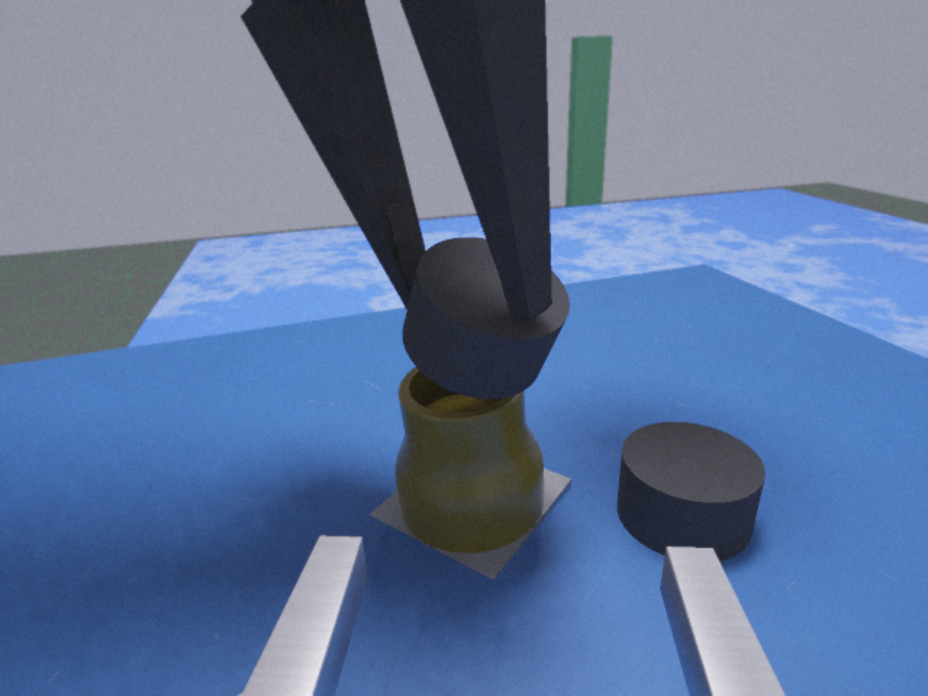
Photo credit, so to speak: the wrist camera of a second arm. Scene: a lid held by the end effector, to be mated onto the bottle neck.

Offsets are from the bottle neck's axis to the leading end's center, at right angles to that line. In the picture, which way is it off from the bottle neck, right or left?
right
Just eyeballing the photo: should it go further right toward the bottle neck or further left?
It should go further left.
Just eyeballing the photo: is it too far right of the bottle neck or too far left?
It's too far right.
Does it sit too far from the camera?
No.
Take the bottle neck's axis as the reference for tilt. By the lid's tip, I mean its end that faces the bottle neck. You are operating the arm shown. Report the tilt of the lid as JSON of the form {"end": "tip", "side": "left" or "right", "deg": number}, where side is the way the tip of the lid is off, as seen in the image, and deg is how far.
{"end": "tip", "side": "left", "deg": 18.2}
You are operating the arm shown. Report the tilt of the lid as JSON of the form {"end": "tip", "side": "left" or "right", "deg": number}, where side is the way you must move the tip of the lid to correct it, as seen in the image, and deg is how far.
{"end": "tip", "side": "right", "deg": 18.2}
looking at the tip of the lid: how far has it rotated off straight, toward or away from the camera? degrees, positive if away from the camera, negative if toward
+15.7°
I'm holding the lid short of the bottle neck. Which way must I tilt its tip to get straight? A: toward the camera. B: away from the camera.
A
